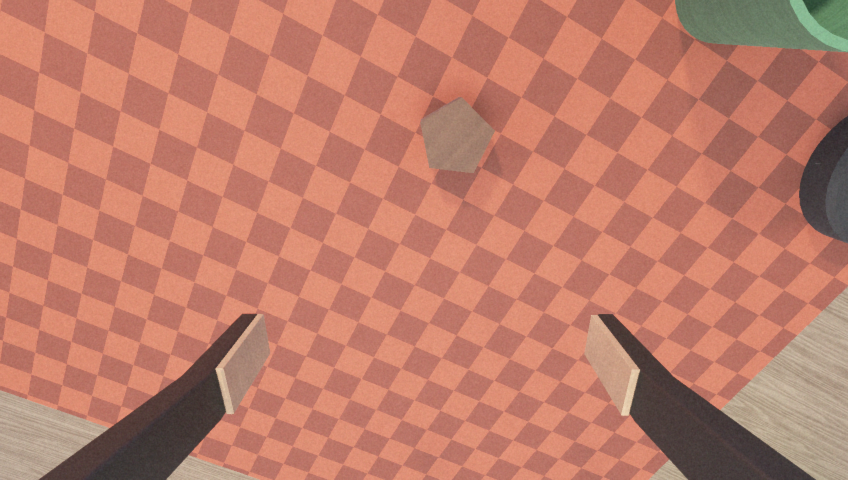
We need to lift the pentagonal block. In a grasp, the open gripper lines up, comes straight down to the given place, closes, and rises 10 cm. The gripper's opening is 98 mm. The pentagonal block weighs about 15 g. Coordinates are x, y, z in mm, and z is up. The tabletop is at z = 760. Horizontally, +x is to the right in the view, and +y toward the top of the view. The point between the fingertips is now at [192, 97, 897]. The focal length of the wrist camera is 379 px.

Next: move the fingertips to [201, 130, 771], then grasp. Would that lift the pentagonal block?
Yes.
